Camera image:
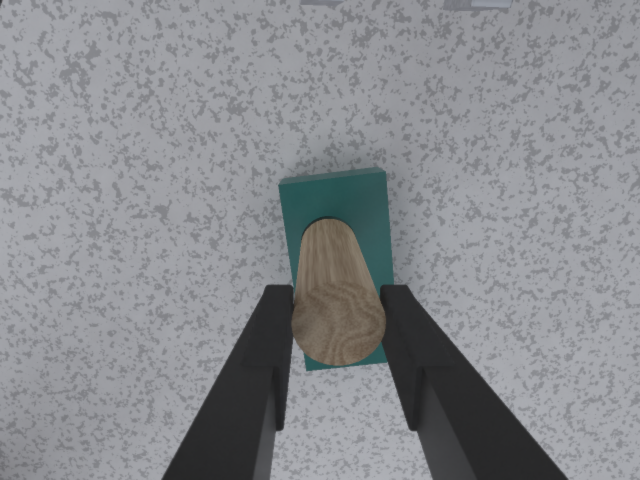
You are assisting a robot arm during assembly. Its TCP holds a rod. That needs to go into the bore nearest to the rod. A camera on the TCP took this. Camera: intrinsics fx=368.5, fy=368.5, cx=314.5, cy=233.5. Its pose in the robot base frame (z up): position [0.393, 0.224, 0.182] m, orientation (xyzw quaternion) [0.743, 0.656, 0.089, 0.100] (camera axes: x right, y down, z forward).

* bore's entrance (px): (328, 242)
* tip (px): (328, 245)
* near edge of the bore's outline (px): (325, 216)
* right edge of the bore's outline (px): (355, 239)
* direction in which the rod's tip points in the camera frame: [0.00, -0.27, 0.96]
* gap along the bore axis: 13 mm
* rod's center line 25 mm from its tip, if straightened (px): (331, 267)
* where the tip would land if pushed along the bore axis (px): (327, 237)
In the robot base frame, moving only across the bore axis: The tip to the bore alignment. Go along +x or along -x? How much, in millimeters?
3 mm +x
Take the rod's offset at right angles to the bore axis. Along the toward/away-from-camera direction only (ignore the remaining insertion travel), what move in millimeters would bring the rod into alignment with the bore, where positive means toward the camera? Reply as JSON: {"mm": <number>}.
{"mm": -3}
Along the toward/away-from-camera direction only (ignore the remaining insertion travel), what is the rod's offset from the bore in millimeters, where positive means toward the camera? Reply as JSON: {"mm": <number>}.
{"mm": 3}
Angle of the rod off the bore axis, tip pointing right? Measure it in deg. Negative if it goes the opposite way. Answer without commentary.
0
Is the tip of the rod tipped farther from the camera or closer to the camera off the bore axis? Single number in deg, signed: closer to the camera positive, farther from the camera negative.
0
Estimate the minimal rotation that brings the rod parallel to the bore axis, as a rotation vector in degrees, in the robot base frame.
[0, 0, 0]
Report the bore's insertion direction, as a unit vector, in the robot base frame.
[0.00, 0.00, -1.00]
